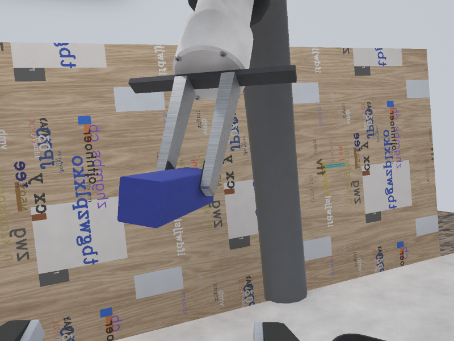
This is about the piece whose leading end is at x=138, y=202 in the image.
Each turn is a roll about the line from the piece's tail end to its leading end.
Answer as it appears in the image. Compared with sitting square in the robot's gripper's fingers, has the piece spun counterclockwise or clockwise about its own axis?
clockwise
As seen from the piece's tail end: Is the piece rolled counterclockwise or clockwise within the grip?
counterclockwise
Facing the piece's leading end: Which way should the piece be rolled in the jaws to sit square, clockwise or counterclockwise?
counterclockwise
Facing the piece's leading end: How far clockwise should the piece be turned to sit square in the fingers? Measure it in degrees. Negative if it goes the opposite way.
-6.1
